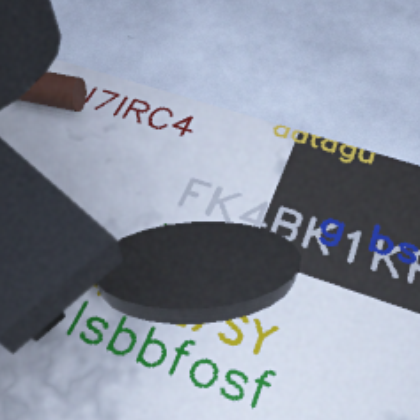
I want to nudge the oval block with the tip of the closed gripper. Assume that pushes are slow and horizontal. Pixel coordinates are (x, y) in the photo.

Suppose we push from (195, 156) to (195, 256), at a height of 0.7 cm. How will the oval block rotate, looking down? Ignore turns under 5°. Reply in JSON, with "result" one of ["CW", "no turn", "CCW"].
{"result": "no turn"}
